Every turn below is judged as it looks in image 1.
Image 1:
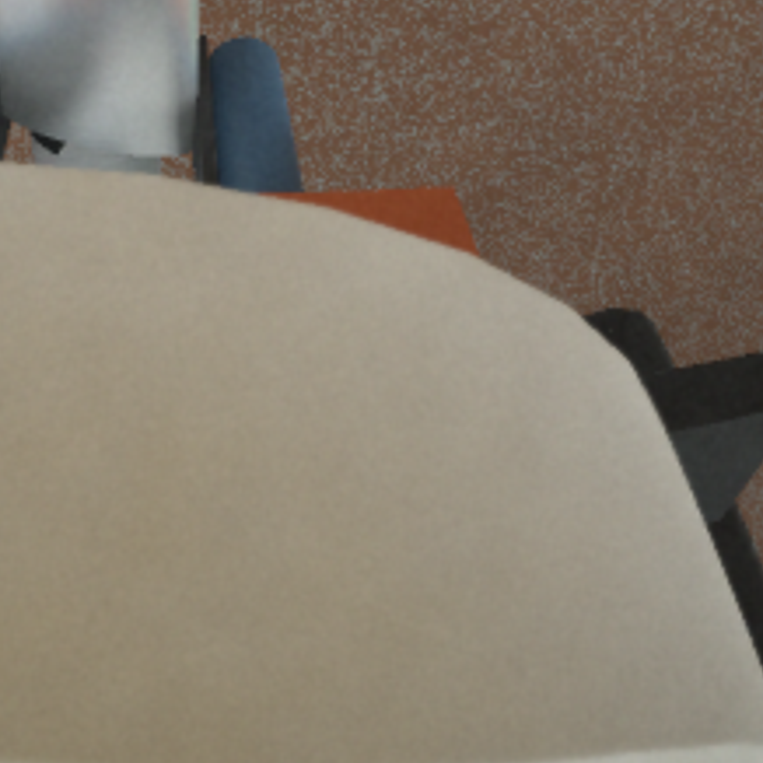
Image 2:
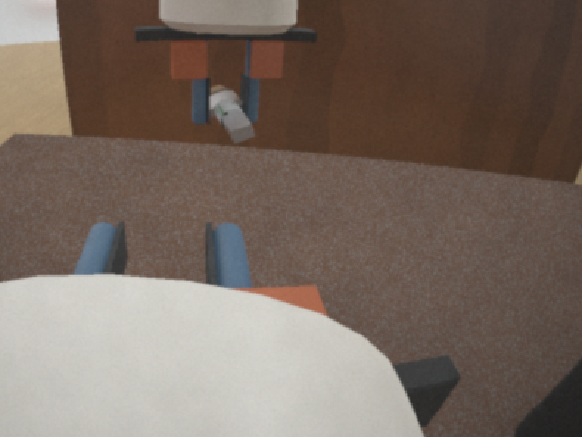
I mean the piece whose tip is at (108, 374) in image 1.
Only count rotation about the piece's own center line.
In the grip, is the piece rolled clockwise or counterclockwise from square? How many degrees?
19.9° clockwise
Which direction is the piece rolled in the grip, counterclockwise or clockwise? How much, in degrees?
19.9° clockwise
